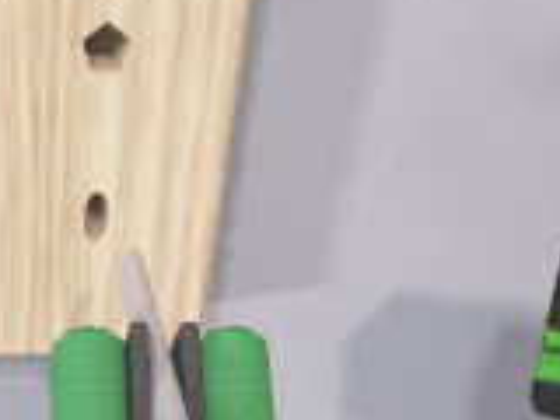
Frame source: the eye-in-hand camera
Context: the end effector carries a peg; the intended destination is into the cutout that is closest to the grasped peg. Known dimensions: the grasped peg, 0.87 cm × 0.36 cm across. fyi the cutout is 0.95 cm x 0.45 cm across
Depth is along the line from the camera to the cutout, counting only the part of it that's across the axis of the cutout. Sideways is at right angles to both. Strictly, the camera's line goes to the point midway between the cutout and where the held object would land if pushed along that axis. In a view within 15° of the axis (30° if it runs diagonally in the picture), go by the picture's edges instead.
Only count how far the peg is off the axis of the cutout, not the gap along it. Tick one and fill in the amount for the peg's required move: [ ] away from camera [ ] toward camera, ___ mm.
Away from camera, 4.4 mm
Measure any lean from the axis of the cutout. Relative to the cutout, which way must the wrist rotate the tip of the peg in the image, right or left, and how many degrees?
Left, 2 degrees
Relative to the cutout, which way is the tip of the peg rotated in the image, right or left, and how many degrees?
Right, 2 degrees
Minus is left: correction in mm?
-2.4 mm
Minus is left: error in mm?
2.4 mm
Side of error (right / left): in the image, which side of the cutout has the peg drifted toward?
Right
